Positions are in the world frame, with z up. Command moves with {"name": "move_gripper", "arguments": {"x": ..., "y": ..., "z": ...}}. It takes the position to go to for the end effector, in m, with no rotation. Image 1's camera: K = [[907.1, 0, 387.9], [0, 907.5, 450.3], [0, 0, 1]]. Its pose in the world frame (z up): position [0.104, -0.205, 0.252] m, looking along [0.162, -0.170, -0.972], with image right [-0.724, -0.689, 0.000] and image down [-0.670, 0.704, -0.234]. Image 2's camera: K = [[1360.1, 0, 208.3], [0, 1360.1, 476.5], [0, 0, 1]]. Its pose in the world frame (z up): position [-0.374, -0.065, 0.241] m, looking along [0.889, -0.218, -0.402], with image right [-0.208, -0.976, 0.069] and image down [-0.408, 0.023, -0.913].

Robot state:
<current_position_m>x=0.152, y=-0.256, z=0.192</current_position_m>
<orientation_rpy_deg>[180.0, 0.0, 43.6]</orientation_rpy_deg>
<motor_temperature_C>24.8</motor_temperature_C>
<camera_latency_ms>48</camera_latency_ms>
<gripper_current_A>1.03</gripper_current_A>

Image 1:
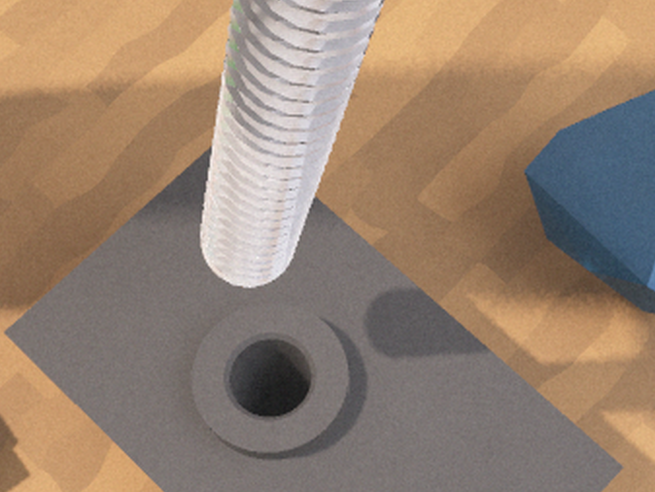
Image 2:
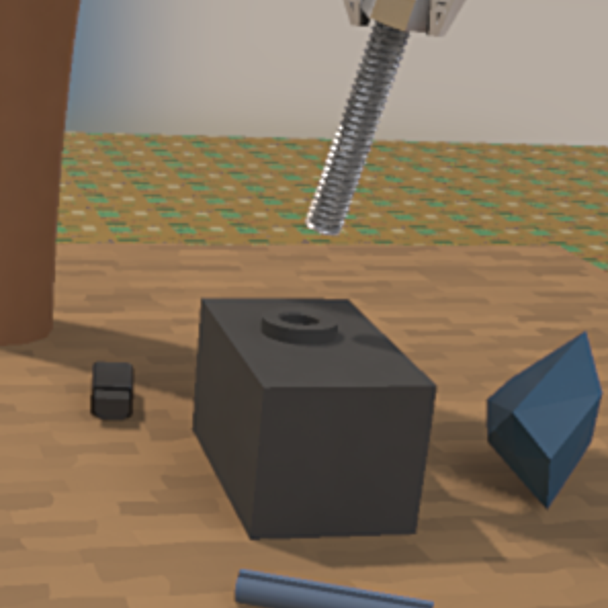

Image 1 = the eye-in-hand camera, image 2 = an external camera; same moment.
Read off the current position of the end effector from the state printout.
x=0.152, y=-0.256, z=0.192
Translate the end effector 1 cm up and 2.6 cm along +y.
{"name": "move_gripper", "arguments": {"x": 0.152, "y": -0.230, "z": 0.202}}
